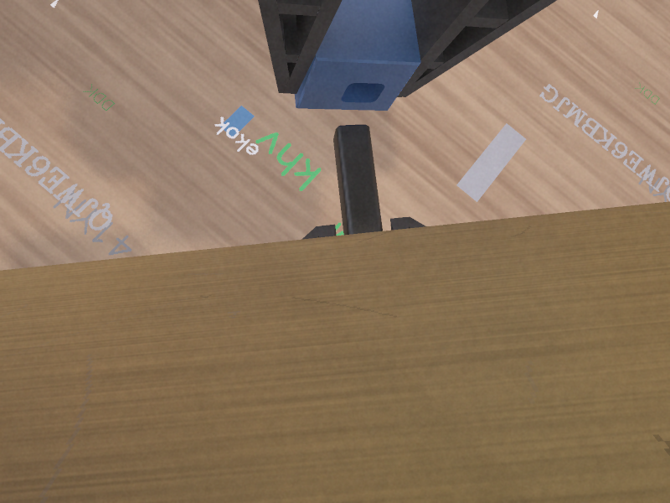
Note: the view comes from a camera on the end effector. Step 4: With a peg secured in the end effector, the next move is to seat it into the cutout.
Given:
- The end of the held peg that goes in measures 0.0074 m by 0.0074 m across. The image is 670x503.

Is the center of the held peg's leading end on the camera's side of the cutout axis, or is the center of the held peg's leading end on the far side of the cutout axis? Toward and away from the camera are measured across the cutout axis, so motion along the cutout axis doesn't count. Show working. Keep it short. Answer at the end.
Tip at (350, 131), cutout at (362, 93)
Gap along the axis ≈ 7.8 mm
Pushed straight in, it lands at (346, 99)
Its miss has a component of 3.7 px away from the camera
Scale that way ≈ 2.19 px/mm
Offset = 3.7 / 2.19 = 1.7 mm
=> far side

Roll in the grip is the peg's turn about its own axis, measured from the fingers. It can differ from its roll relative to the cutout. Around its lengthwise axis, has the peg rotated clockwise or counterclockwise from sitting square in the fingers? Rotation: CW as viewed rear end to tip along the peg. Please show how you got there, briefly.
Across its tip, its midline runs from (336, 132) to (365, 131)
Square in the fingers, that would run from (336, 133) to (365, 129)
So it's rolled about 11° clockwise
=> clockwise

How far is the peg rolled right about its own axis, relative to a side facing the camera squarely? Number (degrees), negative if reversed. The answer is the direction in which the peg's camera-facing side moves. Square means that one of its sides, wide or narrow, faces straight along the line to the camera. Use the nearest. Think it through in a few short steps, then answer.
Across its tip, its midline runs from (336, 132) to (365, 131)
Square to the camera, that would run from (336, 133) to (365, 129)
So it's rolled about 11° right
=> 11

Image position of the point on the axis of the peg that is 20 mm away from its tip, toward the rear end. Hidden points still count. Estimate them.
(361, 218)

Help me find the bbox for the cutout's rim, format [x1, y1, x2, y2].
[339, 82, 387, 103]

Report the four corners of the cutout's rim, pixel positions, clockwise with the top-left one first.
(349, 82), (387, 83), (374, 103), (339, 102)

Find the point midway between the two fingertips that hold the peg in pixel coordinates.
(365, 254)

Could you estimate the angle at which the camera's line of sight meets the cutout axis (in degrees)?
62°

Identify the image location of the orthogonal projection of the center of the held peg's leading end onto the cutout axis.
(366, 126)
